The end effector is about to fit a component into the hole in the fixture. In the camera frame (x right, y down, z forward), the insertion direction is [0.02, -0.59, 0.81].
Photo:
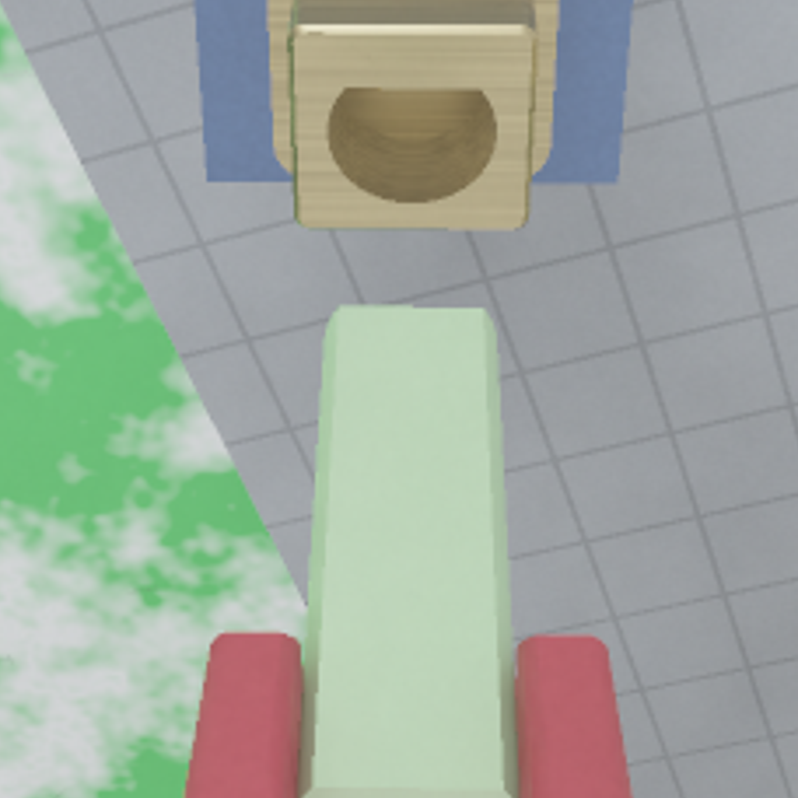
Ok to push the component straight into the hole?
Yes. It's lined up and straight, so push it straight in.
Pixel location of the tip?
[410, 346]
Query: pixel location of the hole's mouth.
[411, 133]
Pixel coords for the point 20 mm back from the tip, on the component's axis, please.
[409, 593]
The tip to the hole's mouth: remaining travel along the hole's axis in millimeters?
23.2 mm
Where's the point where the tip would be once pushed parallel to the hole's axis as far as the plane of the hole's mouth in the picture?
[411, 133]
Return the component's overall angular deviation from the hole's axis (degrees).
0
